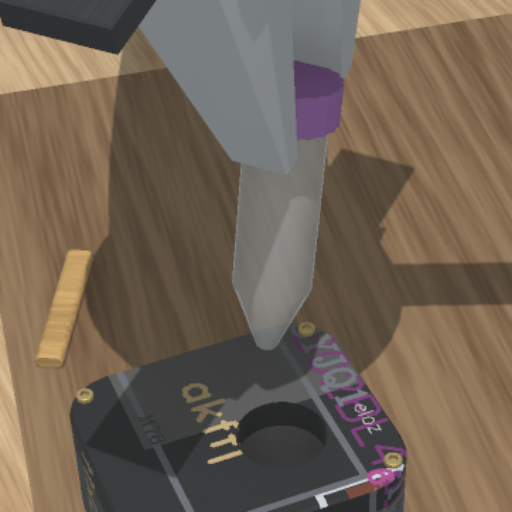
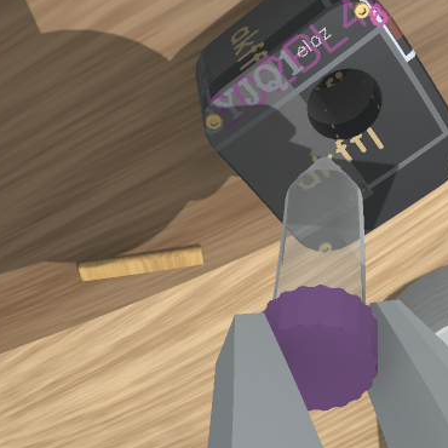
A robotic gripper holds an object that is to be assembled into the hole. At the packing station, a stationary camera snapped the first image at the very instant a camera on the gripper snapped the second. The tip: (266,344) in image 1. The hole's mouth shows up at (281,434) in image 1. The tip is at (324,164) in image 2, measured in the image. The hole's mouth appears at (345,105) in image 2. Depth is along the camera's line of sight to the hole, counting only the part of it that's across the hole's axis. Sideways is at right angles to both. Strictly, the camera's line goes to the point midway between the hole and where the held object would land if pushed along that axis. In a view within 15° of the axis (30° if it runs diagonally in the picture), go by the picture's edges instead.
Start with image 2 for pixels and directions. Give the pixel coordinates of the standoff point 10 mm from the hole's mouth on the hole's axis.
(355,125)
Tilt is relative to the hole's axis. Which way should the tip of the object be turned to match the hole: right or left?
Left
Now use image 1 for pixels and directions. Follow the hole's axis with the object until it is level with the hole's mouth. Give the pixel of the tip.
(268,401)
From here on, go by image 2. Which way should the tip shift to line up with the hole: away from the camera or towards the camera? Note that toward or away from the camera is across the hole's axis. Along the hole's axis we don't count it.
towards
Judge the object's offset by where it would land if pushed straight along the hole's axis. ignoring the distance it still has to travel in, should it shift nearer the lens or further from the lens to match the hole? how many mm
nearer the lens, 0.9 mm
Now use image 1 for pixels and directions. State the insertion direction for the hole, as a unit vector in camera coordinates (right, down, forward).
[0.05, 0.73, 0.68]
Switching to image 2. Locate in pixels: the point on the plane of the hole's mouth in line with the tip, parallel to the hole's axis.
(309,125)
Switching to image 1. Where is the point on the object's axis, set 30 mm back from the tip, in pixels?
(277,225)
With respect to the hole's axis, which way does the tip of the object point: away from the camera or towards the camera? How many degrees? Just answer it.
towards, 12 deg
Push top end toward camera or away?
toward
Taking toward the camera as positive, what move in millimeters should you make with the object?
10.7 mm
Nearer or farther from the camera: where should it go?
nearer
